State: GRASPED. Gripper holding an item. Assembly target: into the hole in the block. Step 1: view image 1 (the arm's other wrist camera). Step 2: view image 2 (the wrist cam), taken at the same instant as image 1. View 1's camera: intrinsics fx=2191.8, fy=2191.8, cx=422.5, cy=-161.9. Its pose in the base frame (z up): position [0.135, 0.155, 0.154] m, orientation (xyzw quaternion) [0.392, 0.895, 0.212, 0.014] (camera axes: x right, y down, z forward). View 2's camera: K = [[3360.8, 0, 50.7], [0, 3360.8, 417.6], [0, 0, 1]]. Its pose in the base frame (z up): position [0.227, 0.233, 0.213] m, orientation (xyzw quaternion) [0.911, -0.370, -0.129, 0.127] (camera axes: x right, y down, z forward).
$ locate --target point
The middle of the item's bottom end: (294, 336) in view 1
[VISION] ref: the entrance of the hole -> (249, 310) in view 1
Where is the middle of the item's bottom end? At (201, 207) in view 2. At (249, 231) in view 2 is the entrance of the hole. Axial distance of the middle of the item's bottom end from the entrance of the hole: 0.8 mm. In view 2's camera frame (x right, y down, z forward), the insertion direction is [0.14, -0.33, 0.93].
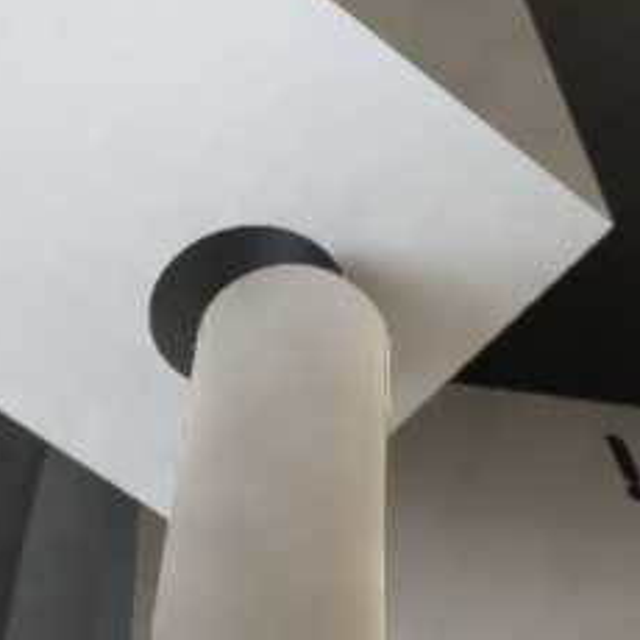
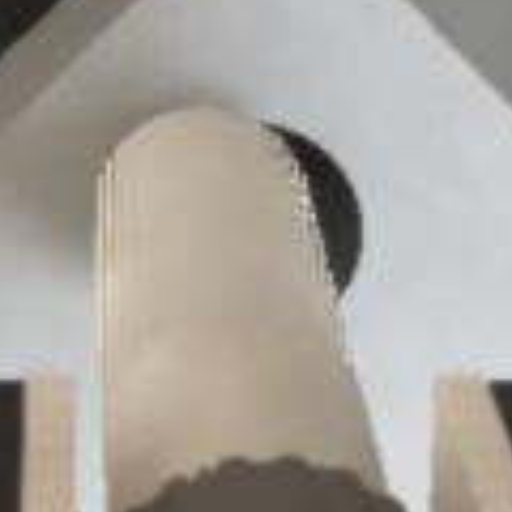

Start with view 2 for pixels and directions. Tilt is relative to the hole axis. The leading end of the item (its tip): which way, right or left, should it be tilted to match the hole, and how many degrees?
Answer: Right, 8°

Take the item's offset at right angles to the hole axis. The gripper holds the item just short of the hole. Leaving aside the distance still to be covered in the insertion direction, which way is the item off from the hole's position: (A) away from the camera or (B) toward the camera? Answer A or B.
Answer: B

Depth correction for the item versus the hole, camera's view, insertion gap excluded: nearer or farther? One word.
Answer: farther

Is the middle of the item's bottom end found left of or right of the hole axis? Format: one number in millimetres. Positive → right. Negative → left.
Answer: -2.7
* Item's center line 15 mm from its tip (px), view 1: (277, 515)
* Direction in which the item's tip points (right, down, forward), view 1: [0.00, -0.39, 0.92]
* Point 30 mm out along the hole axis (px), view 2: (189, 428)
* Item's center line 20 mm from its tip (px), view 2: (219, 331)
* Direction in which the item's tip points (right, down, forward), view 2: [0.00, -0.34, 0.94]
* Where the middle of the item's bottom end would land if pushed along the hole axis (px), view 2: (202, 202)
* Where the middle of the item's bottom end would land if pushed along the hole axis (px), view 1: (292, 328)

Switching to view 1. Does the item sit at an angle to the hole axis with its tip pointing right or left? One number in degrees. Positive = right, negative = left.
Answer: 8

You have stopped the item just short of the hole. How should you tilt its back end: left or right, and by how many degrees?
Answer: Right, 8°
